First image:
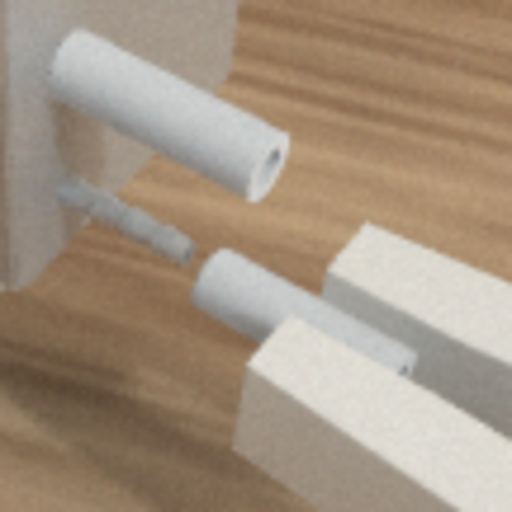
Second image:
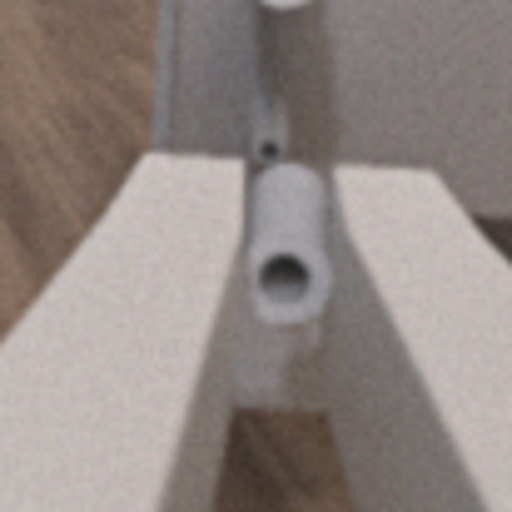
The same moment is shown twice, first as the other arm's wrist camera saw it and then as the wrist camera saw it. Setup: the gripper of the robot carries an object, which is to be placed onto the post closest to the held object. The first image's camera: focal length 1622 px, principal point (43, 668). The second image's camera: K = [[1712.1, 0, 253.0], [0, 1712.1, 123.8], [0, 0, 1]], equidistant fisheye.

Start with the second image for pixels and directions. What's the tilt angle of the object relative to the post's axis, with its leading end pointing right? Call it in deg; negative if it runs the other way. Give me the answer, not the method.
1
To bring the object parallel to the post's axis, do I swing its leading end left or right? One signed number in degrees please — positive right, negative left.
-1
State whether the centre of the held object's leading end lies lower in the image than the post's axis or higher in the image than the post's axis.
lower
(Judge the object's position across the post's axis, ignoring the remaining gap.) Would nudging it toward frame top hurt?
No
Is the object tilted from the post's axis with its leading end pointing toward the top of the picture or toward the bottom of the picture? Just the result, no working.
down
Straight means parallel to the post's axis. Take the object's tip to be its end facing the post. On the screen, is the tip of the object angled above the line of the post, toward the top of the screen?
No
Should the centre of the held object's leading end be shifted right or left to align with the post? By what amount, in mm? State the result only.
left, 2 mm
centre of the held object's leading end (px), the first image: (209, 277)
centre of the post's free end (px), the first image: (188, 254)
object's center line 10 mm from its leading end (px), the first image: (273, 312)
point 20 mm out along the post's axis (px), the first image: (322, 327)
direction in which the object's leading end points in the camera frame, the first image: [-0.78, -0.54, 0.32]
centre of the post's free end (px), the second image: (269, 150)
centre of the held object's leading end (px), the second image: (287, 202)
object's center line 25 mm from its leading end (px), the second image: (284, 267)
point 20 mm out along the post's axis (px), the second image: (270, 200)
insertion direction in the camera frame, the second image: [0.01, -0.22, 0.98]
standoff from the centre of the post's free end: 2 mm
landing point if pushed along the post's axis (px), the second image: (287, 197)
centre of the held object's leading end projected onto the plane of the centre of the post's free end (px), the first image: (195, 269)
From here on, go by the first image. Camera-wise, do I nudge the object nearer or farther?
nearer
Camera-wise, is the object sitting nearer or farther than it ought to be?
farther
